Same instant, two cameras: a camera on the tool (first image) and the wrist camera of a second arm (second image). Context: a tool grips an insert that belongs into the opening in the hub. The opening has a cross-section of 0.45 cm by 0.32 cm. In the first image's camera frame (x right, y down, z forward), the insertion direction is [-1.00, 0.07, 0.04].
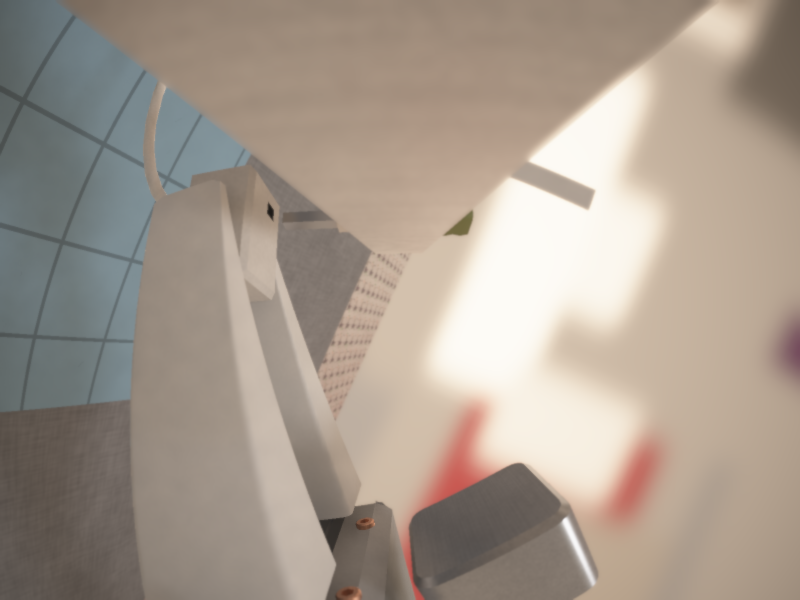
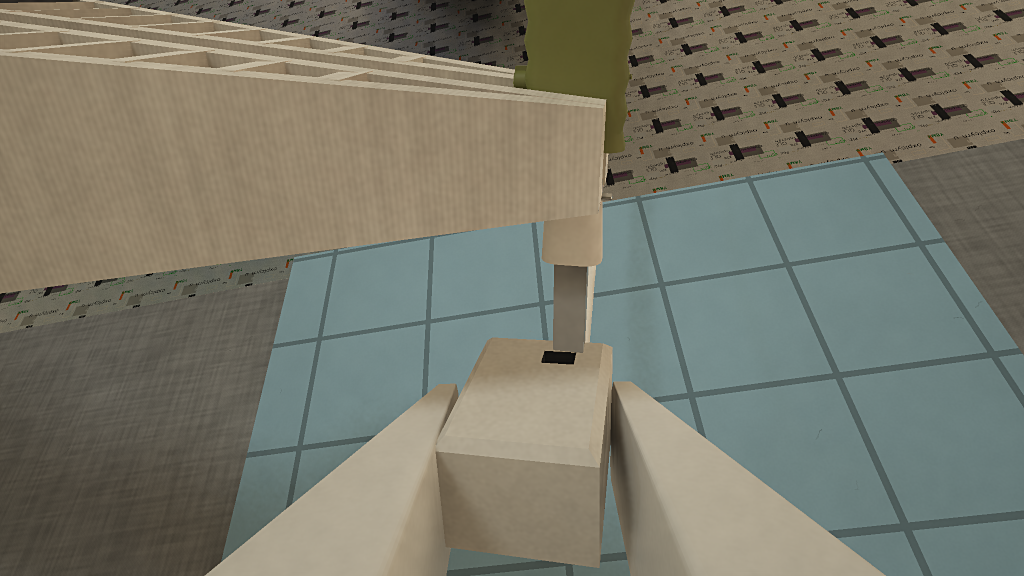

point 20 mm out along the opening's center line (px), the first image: (354,202)
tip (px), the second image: (569,346)
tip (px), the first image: (284,221)
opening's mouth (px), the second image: (558,357)

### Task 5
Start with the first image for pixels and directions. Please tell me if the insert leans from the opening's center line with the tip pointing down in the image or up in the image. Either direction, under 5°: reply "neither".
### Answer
neither

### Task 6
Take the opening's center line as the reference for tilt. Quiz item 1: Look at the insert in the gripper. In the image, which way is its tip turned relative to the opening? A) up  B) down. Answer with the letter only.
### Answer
A
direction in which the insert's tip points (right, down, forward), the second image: [0.02, 0.90, 0.44]
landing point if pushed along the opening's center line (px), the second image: (569,366)
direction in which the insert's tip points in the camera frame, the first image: [-1.00, 0.02, 0.00]
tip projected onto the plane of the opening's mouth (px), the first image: (272,222)
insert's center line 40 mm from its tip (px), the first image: (457,217)
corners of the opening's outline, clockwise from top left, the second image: (544,350), (576,352), (573,364), (540,362)
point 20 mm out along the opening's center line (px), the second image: (554,217)
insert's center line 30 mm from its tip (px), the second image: (576,112)

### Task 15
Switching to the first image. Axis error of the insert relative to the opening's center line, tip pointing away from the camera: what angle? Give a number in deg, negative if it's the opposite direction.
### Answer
-1

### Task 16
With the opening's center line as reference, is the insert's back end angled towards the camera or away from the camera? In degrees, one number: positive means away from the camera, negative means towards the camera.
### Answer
1
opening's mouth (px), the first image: (270,211)

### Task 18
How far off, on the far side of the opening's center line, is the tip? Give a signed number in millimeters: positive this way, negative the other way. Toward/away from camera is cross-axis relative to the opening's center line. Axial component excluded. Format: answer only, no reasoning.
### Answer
0.5

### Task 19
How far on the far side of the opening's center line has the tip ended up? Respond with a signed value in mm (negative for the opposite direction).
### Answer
0.5
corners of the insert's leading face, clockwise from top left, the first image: (283,212), (287,220), (286,230), (282,222)

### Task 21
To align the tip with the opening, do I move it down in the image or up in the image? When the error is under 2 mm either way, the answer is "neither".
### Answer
up

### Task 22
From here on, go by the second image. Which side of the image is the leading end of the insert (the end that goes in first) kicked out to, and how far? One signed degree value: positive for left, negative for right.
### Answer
3°

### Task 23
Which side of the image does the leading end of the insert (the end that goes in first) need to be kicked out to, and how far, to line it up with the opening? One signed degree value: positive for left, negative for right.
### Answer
-3°
